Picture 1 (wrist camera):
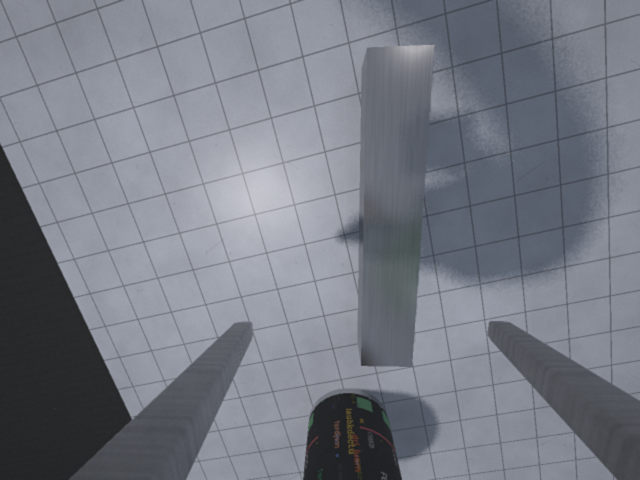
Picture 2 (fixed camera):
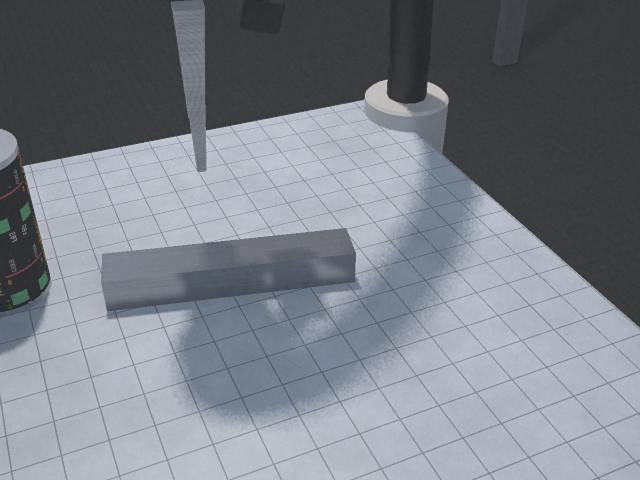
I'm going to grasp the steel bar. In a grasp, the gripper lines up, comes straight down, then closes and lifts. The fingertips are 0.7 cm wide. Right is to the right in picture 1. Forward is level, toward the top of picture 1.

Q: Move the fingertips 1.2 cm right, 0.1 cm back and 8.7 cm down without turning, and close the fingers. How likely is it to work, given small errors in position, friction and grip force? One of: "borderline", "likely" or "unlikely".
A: borderline

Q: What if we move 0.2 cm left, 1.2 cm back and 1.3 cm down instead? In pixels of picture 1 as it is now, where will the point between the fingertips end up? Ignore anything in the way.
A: (356, 338)

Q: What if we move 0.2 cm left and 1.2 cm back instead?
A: (360, 362)

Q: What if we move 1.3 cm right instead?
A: (411, 330)

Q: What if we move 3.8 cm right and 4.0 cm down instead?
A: (441, 282)

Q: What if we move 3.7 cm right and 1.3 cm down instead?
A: (470, 312)

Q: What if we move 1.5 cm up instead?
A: (374, 359)

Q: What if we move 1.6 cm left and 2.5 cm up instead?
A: (309, 385)
